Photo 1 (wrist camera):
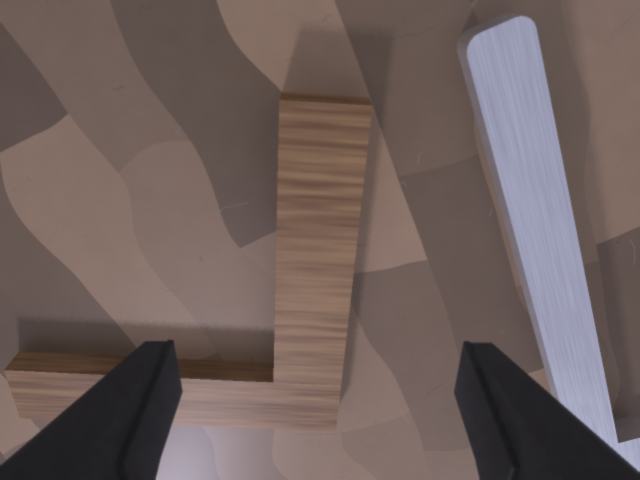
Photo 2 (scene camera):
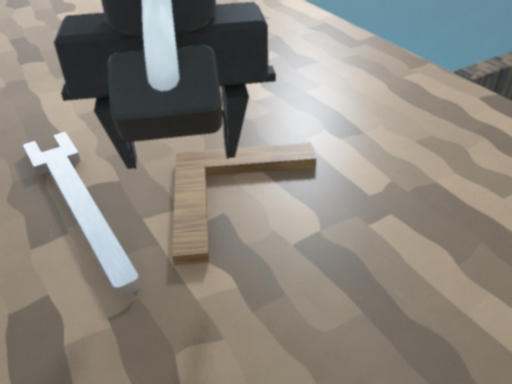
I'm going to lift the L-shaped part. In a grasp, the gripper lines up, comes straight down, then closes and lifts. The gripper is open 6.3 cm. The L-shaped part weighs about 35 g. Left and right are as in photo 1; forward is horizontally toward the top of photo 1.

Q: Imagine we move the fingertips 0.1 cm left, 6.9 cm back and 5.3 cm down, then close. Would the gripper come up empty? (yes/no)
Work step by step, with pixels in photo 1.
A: Open fingertips: (235, 402) and (396, 403)
Their height above the table: 0.7 cm
Way in: a finger hits the L-shaped part at (235, 422).
Answer: yes

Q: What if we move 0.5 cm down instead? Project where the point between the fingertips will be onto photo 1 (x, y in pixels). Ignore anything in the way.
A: (318, 351)
